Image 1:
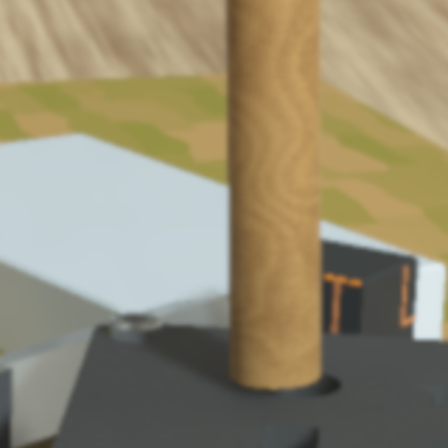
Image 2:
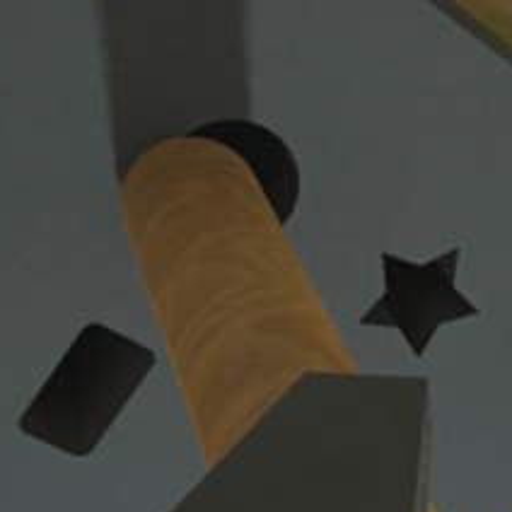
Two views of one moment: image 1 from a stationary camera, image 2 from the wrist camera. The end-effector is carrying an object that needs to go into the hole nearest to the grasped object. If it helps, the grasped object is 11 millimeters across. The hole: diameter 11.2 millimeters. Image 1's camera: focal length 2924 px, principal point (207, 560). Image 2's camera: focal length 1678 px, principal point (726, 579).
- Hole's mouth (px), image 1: (296, 383)
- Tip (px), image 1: (275, 374)
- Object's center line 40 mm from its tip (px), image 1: (273, 45)
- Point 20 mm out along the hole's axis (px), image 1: (304, 224)
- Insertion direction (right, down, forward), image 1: [-0.04, 0.93, 0.36]
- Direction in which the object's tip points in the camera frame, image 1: [0.01, 0.94, 0.35]
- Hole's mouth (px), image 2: (232, 184)
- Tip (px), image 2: (191, 203)
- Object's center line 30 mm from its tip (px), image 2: (258, 356)
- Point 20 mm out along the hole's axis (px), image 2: (289, 285)
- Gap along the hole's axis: 2 mm
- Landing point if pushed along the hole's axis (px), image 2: (187, 195)
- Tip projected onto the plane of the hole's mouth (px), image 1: (274, 388)
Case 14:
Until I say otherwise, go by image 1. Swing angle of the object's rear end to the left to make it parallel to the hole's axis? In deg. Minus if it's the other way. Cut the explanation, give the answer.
-3
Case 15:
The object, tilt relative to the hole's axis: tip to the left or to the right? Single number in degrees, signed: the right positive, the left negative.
3
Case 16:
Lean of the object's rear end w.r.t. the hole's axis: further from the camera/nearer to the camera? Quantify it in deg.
Further, 1°
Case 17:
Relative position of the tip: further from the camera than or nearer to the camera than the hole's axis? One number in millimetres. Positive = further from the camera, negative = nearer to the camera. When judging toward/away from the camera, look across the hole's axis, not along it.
-3
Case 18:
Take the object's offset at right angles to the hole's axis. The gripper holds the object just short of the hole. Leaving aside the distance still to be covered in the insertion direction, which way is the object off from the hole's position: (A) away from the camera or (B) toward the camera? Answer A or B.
B
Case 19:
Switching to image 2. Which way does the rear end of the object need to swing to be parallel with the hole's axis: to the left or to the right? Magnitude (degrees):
Right, 1°
